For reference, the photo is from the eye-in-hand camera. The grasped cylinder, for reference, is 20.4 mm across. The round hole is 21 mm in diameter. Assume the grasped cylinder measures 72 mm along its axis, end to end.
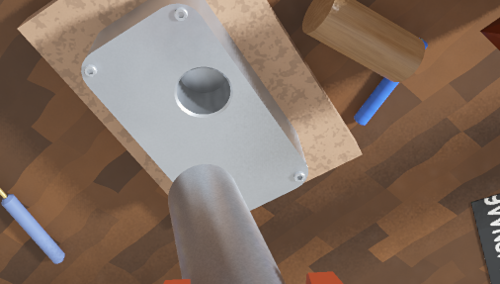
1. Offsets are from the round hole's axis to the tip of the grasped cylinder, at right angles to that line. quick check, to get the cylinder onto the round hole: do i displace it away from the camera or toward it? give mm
toward the camera, 4.2 mm
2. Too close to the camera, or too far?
Too far.
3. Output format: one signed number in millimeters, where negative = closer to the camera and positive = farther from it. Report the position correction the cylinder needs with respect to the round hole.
-4.2
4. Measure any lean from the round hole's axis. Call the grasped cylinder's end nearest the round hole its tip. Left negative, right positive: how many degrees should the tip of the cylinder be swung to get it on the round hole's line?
10°
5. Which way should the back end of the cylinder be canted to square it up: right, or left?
It should be canted left.
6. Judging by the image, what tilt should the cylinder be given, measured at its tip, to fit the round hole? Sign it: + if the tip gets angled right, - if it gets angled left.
10°
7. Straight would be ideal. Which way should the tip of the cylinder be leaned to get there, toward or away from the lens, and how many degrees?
Toward the lens, 14°
